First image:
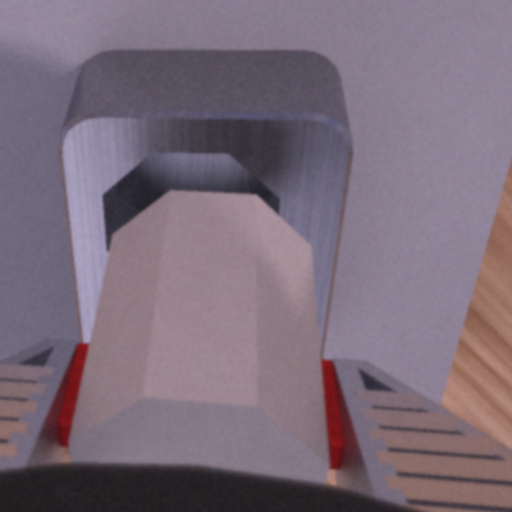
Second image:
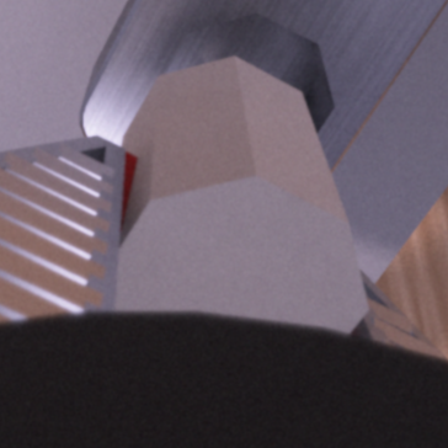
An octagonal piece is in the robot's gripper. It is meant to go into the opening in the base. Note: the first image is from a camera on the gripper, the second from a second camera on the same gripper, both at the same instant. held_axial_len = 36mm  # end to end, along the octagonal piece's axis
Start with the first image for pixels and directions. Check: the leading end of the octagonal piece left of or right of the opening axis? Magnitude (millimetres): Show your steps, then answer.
Leading end at (208, 271), opening at (189, 225)
Gap along the axis ≈ 15.1 mm
Pushed straight in, it lands at (211, 206)
Its miss has a component of 20.6 px right
Scale that way ≈ 6.46 px/mm
Offset = 20.6 / 6.46 = 3.2 mm
Answer: right, 3.2 mm
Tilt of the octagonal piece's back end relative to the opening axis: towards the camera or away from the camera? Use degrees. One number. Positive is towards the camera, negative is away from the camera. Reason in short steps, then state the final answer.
If it were straight, the octagonal piece would be seen about 41° from end-on
It's seen about 40° from end-on
Its back end leans 41 - 40 = 1° towards the camera, so its leading end points away from the camera
Answer: 1
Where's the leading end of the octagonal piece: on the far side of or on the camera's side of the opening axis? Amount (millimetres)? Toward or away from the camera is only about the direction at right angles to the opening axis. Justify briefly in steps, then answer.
The first image: leading end at (208, 271), opening at (189, 225)
The second image: leading end at (220, 147), opening at (245, 99)
Let g be the gap along the axis, d the offset away from the first image's camera, and s the offset to the right in the first image
s ≈ 3.2 mm
In the first image it looks 6.2 mm out along the axis: 0.62 g + 0.79 d - 0.02 s = 6.2
In the second image it looks 6.3 mm out along the axis: 0.37 g - 0.69 d - 0.63 s = 6.3
Solving: g = 15.1 mm, d = -3.9 mm
Answer: camera's side, 3.9 mm
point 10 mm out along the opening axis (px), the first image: (186, 267)
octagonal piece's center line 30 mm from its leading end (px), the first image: (197, 441)
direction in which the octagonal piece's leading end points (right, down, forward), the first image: [0.14, -0.62, 0.77]
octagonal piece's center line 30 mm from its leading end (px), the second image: (231, 262)
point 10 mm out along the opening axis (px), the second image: (250, 122)
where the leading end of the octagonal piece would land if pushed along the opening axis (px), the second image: (215, 109)
